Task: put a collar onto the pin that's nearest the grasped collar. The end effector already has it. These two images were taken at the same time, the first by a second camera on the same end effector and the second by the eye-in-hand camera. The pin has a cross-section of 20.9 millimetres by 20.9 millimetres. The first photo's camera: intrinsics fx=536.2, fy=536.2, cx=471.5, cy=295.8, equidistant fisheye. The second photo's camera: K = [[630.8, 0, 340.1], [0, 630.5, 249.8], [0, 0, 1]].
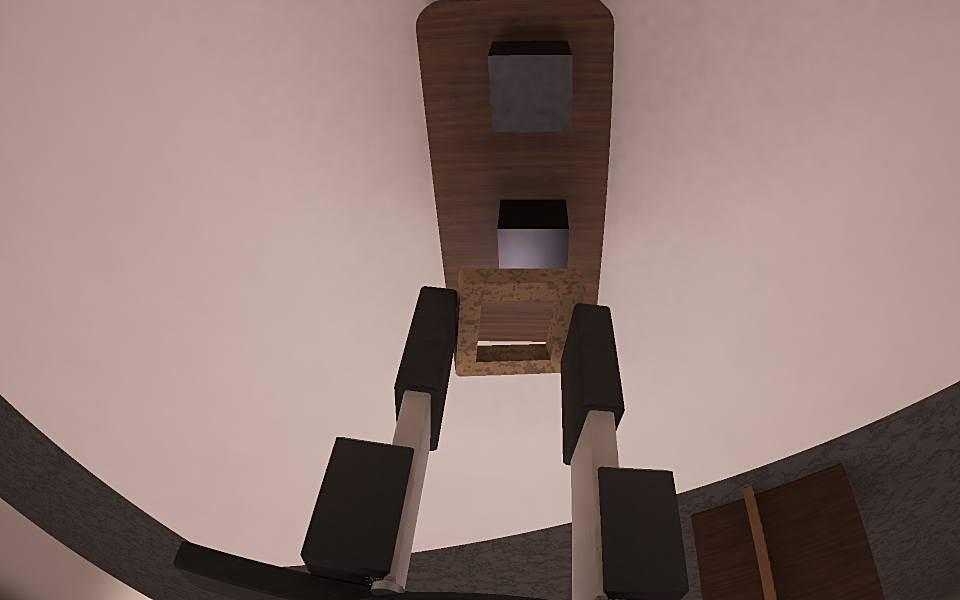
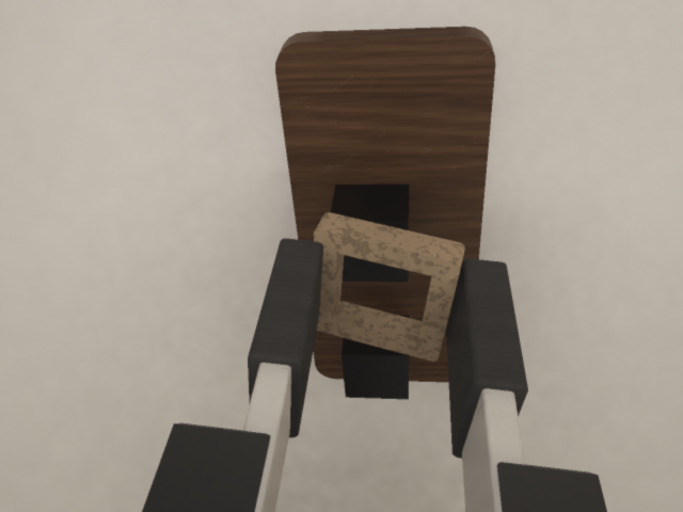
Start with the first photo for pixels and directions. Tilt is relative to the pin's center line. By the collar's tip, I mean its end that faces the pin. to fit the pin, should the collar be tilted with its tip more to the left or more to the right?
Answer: right
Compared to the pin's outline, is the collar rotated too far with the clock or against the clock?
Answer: with
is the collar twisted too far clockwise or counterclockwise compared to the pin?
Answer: clockwise
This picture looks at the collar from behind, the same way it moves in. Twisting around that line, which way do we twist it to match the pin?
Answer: Counterclockwise.
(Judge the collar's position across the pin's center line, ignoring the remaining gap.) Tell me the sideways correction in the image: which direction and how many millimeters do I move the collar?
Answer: Right, 5 mm
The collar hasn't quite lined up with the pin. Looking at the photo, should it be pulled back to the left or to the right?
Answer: It should be pulled back to the right.
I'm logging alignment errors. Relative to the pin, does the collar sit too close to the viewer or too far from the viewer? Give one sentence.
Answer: It sits too far from the viewer.
